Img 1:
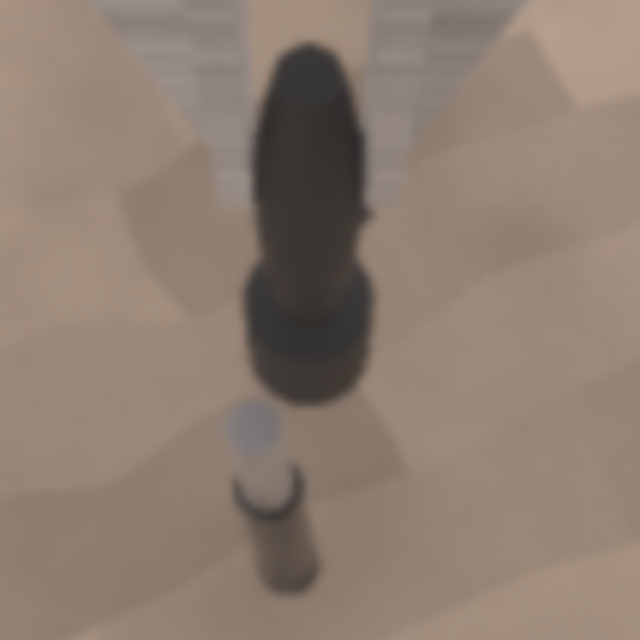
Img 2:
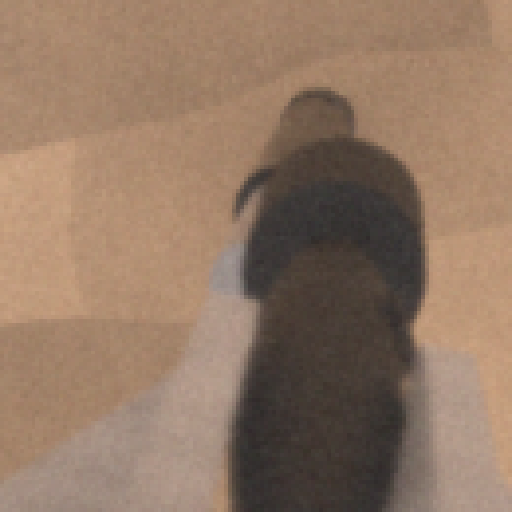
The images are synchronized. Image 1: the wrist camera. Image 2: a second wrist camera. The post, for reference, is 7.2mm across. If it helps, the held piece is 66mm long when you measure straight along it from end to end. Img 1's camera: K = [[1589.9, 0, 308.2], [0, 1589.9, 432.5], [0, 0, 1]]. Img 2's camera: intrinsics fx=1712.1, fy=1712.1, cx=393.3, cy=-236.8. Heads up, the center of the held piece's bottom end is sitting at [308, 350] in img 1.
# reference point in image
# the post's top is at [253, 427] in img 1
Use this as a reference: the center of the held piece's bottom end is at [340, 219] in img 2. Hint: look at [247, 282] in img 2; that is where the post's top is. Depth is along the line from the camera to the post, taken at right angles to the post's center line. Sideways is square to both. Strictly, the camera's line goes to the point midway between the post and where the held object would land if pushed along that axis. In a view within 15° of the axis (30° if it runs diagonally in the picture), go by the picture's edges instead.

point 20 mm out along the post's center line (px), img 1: [239, 371]
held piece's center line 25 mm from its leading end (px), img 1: [308, 270]
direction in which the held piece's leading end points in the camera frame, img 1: [0.00, 0.29, 0.96]
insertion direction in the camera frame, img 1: [0.04, 0.30, 0.95]
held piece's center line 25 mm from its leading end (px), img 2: [330, 308]
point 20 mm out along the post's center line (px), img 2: [216, 353]
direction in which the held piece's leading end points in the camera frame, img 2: [0.00, 0.00, 1.00]
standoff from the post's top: 4 mm
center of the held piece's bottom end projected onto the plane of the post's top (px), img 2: [343, 209]
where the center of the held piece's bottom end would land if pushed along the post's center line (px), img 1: [310, 360]
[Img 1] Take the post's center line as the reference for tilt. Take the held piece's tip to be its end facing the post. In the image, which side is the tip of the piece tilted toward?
Left
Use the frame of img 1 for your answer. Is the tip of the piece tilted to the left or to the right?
The tip is tilted to the left.
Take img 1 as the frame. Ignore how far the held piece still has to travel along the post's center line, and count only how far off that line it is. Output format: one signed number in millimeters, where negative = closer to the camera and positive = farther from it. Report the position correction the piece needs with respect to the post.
-7
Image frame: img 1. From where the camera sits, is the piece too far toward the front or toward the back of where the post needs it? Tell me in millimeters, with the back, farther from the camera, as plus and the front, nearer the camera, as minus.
+7 mm
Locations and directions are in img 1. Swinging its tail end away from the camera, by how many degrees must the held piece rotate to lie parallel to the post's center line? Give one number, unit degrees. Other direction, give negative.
1.2
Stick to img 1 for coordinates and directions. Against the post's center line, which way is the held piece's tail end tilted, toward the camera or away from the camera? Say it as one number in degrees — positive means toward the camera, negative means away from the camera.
1.2
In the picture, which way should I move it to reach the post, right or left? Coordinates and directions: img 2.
left
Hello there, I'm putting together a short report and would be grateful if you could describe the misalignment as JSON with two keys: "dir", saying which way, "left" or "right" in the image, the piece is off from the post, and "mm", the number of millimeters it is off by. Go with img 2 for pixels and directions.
{"dir": "right", "mm": 6}
